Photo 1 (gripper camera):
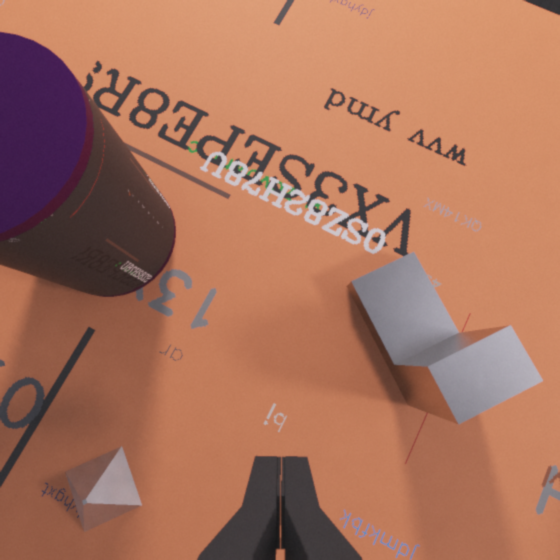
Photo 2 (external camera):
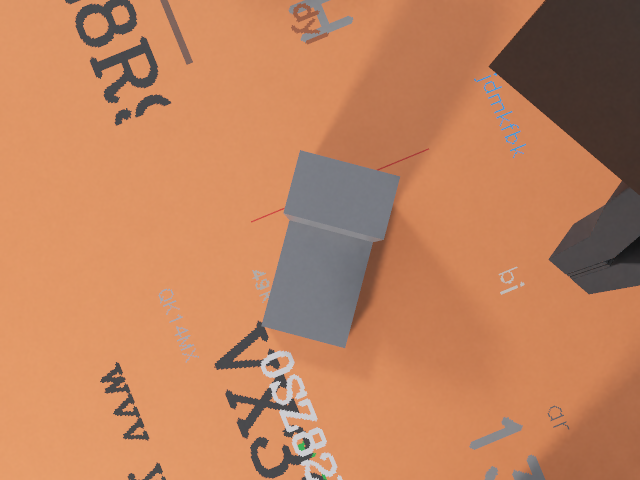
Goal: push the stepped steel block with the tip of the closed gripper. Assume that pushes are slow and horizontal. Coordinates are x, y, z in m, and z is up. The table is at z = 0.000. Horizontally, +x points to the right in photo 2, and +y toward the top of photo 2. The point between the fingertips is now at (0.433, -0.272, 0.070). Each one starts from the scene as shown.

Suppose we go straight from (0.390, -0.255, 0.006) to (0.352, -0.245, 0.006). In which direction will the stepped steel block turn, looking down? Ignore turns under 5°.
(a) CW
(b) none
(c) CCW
c

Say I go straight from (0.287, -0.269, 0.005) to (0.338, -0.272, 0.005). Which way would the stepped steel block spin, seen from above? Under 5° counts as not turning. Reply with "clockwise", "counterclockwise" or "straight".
counterclockwise

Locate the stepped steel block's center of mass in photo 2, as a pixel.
(331, 230)

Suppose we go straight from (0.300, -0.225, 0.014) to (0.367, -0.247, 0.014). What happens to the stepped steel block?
It slides, and turns clockwise by about 70° (seen from above).

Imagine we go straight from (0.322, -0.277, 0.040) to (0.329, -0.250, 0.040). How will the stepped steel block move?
It slides, and turns clockwise by about 25° (seen from above).
